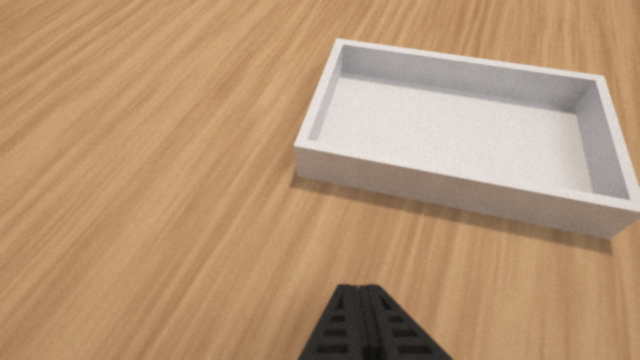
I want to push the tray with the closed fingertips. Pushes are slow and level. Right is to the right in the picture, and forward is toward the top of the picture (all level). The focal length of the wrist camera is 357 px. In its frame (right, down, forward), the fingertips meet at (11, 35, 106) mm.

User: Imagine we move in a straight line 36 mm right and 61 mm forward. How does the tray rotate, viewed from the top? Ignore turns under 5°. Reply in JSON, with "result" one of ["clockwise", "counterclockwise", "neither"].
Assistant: {"result": "neither"}

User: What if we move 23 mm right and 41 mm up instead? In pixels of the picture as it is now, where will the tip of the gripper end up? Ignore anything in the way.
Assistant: (488, 231)

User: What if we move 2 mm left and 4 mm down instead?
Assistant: (351, 299)
